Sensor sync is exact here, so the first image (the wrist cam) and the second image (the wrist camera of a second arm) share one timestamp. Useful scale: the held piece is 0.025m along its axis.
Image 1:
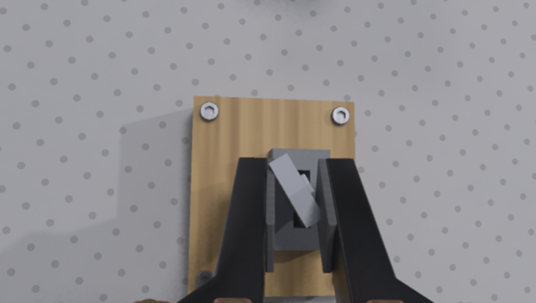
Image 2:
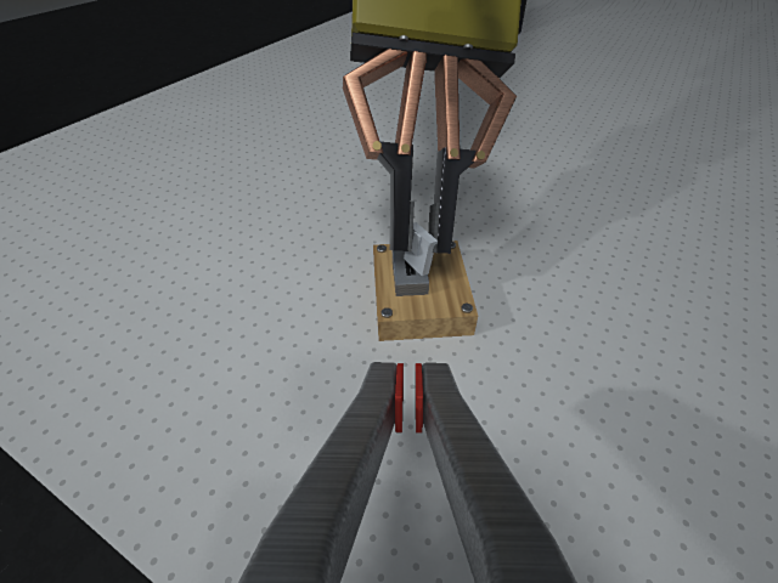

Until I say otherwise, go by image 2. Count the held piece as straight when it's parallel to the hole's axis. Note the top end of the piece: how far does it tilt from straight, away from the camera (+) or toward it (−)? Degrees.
3.6°
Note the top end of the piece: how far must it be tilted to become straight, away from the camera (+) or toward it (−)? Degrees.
-3.6°
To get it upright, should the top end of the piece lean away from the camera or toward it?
toward
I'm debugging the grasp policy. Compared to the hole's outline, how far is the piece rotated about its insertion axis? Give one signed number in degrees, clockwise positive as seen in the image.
-30.8°
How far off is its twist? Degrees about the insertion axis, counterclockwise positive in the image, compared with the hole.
+30.8
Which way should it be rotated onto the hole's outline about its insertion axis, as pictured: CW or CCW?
CW
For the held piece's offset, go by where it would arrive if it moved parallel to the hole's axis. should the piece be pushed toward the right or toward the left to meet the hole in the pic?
toward the left
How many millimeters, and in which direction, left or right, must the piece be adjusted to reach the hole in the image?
3.6 mm, left
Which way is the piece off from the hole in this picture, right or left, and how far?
Right, 3.6 mm
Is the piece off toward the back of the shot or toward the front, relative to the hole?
Toward the front
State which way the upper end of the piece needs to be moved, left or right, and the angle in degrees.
Left, 7.2 degrees
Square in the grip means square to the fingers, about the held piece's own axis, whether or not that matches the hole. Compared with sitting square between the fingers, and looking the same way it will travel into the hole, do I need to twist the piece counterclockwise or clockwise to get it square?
clockwise
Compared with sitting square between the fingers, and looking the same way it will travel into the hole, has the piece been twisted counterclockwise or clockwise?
counterclockwise
